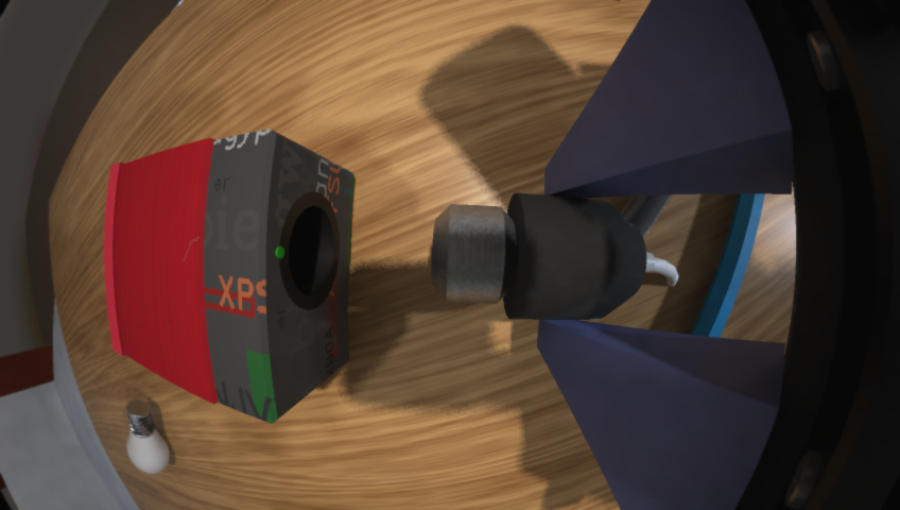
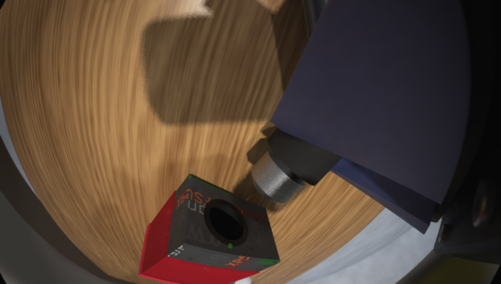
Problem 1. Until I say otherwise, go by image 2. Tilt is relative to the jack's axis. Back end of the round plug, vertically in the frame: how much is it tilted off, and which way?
4°, up

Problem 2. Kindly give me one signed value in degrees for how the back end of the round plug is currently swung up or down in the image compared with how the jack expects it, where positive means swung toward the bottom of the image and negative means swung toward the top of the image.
-4°

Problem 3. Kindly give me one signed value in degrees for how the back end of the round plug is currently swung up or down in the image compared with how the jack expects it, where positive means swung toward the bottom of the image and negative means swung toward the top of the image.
-4°

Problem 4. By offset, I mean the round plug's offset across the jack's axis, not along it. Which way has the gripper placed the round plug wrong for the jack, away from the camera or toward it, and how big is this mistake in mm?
Toward the camera, 0.7 mm.

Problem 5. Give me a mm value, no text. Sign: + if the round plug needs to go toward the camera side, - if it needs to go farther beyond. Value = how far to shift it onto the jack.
-0.7

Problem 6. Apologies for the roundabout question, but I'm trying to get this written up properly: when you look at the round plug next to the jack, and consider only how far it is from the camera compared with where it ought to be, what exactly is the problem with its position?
It's too close to the camera

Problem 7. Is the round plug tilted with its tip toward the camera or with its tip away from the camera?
It's tilted 3° with its tip toward the camera.

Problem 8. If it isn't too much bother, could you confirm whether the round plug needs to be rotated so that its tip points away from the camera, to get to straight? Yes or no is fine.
Yes

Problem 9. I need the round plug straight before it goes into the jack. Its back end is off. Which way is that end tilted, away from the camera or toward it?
Away from the camera.

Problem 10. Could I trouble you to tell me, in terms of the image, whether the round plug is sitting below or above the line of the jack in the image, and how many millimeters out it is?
Above, 0.7 mm

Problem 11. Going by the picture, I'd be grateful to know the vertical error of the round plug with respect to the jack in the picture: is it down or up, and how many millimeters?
Up, 0.7 mm

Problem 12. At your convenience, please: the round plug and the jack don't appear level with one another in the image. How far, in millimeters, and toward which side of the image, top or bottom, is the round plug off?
Toward the top, 0.7 mm
